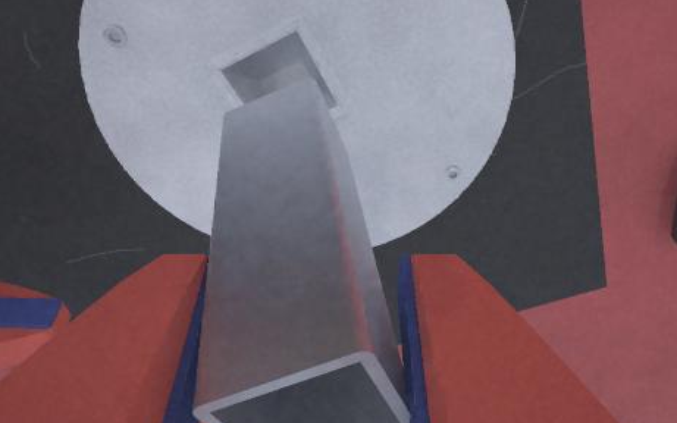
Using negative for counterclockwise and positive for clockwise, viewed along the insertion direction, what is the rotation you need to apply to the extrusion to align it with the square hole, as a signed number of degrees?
-5.4°
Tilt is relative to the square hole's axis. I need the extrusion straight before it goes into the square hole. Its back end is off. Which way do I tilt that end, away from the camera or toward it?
Away from the camera.
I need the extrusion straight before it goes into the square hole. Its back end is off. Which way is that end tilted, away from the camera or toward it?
Toward the camera.
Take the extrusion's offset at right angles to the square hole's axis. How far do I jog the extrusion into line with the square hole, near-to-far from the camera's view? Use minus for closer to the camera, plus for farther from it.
+0.9 mm
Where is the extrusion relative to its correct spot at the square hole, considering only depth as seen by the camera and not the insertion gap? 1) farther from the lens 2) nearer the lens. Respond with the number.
2
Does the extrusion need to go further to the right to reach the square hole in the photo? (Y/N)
N
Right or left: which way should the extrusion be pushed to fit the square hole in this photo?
It should be pushed to the left.
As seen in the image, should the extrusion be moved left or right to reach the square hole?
Left
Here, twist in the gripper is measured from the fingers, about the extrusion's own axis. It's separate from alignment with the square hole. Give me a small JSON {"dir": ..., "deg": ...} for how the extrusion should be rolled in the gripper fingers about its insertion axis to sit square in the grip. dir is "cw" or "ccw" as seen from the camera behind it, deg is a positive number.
{"dir": "cw", "deg": 20.3}
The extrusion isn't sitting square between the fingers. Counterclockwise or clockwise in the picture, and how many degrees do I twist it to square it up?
Clockwise, 20.3°
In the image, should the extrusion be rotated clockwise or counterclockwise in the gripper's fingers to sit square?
clockwise
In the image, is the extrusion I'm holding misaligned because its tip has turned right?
No
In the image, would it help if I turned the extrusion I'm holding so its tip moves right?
Yes
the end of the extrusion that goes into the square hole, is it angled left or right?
left
